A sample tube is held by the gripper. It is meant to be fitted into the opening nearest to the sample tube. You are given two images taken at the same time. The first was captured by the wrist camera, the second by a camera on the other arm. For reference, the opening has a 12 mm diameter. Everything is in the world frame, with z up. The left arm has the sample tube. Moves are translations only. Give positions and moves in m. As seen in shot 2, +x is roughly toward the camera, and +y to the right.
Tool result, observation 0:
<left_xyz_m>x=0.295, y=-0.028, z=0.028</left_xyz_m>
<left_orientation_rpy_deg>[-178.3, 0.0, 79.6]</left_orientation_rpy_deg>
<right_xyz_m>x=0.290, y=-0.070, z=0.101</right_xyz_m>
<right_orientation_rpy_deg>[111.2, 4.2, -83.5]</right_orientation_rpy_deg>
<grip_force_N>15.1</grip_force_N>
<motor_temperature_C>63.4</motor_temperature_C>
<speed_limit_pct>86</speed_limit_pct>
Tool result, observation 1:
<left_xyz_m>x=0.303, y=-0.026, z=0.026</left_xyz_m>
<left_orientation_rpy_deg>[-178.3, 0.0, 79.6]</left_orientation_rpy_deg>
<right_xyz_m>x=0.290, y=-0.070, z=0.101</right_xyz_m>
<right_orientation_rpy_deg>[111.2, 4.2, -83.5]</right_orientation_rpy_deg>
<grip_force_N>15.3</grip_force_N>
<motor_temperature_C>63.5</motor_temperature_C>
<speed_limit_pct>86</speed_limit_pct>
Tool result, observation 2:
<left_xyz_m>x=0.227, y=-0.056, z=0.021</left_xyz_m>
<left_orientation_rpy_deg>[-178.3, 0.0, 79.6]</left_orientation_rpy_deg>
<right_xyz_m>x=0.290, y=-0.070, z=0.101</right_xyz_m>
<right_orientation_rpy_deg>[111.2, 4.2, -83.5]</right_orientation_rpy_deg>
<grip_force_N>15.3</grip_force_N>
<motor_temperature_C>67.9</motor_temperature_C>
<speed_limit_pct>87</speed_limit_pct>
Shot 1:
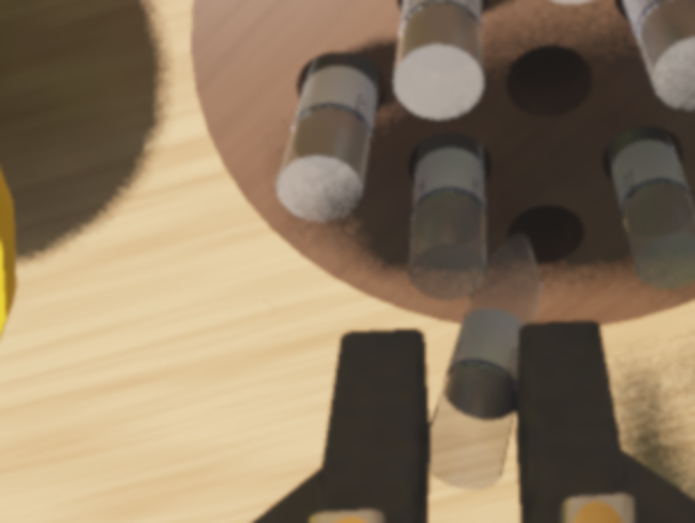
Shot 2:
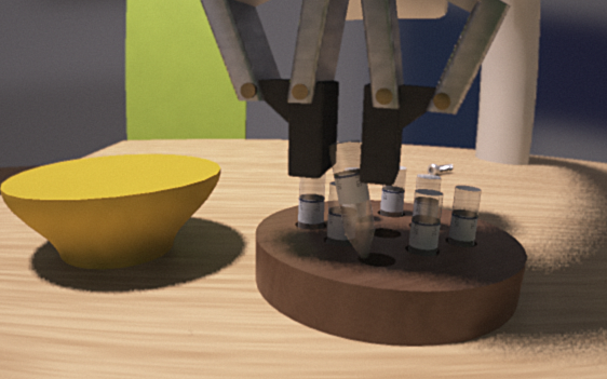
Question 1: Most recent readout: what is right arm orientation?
[111.2, 4.2, -83.5]

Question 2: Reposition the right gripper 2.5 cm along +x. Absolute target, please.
x=0.315, y=-0.070, z=0.101

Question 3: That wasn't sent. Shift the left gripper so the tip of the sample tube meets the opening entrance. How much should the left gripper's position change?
x=0.000, y=0.004, z=0.000
